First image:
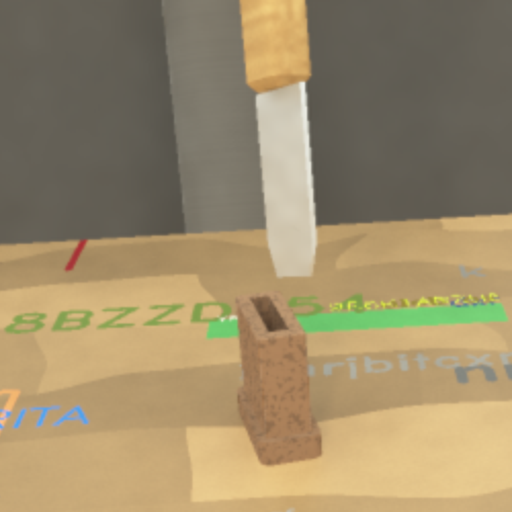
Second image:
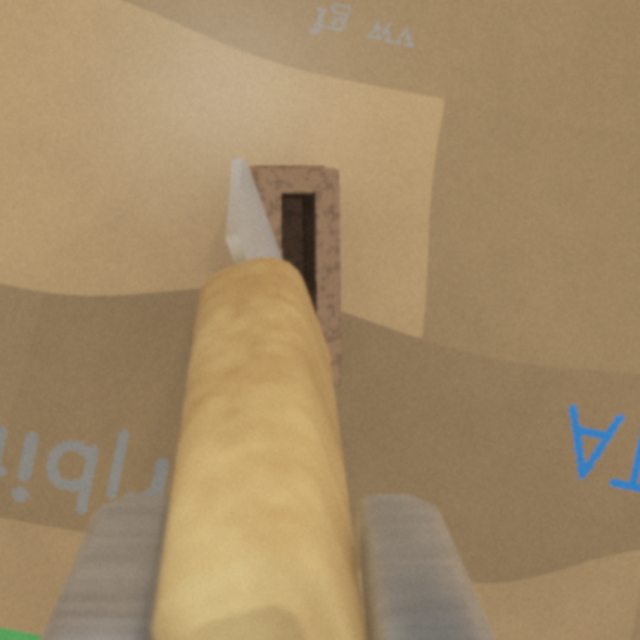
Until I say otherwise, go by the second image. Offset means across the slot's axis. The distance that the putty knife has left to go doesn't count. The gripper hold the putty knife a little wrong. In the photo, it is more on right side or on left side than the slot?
Left side
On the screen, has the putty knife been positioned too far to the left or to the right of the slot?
It has been positioned too far to the left.
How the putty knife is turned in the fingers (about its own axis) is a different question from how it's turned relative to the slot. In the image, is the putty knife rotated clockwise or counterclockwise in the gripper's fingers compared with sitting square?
counterclockwise
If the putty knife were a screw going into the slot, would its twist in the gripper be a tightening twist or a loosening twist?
It would be a loosening twist of 19.0 degrees.
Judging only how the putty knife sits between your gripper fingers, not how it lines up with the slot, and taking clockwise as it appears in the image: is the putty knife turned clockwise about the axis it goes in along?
No
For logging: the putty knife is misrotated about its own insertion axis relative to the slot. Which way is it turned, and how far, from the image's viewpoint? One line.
counterclockwise 19.0 degrees
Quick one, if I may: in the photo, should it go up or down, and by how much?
Down, 9 mm
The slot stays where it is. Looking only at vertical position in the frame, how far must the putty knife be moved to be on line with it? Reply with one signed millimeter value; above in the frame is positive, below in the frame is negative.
-9 mm
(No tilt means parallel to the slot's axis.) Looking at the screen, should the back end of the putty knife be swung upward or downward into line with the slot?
upward
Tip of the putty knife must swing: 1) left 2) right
1
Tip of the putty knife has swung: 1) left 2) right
2
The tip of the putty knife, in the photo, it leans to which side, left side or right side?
right
